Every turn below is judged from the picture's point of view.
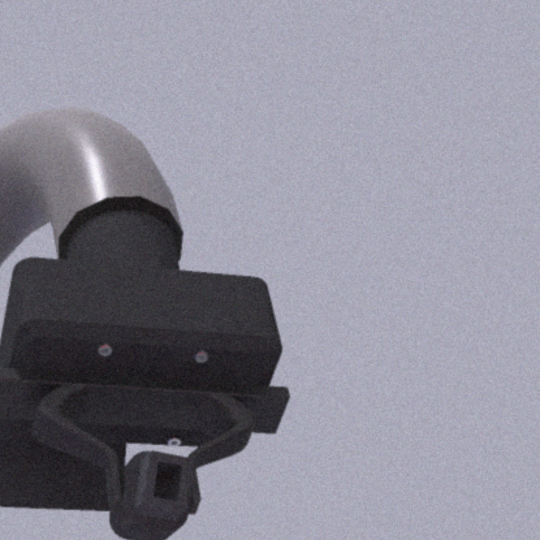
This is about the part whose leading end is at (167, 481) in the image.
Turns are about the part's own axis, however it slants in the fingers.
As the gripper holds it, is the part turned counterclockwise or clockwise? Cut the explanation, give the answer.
clockwise

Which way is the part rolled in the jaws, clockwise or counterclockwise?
clockwise
